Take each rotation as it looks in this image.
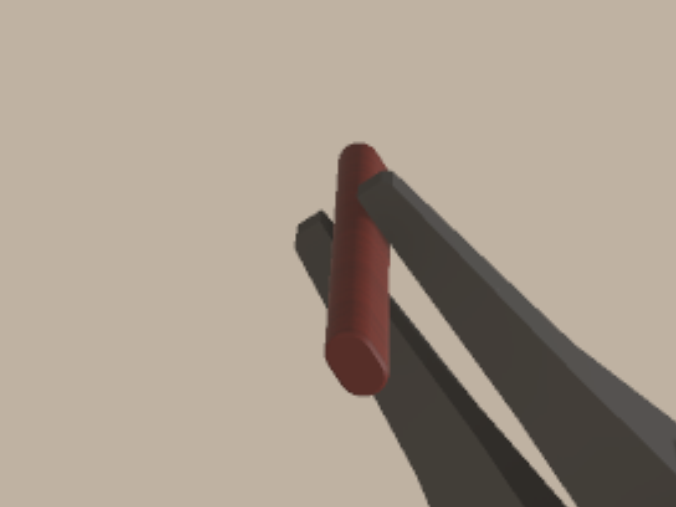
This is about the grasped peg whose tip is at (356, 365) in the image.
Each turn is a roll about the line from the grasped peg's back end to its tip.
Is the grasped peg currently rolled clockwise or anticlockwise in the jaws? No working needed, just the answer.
Clockwise
